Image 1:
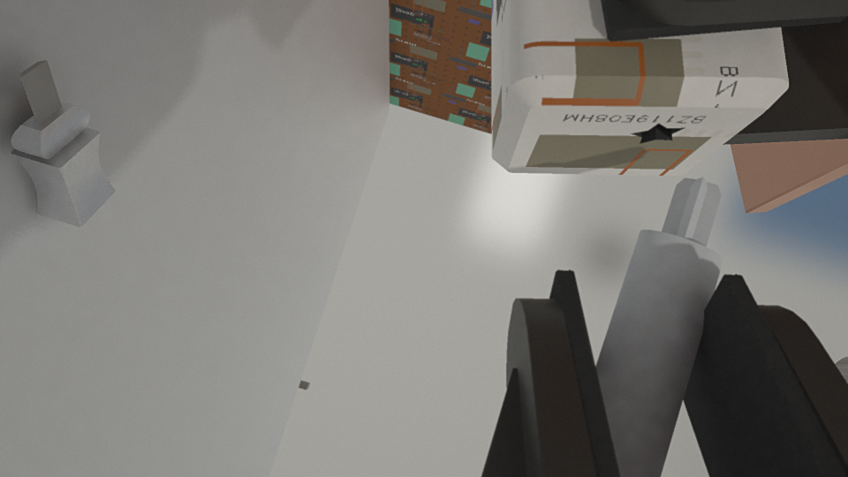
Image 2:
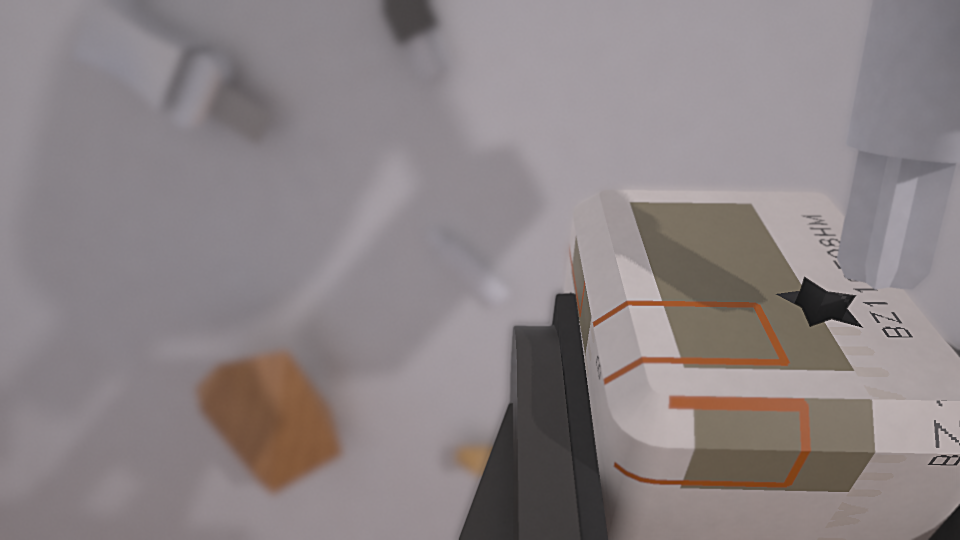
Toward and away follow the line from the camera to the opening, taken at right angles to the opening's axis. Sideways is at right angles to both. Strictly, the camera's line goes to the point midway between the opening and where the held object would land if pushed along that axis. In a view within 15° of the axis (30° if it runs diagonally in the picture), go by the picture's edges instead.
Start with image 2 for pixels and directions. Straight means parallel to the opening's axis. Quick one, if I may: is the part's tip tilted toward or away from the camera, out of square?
Toward
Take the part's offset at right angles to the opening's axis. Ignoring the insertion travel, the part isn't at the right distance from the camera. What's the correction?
Move it farther from the camera.
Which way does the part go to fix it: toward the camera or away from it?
Away from the camera, 4.2 mm.
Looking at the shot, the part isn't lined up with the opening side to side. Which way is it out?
Right
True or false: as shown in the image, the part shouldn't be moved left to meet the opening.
False
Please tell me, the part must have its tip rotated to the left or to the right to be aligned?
To the left.
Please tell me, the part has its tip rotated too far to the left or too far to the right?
Too far to the right.
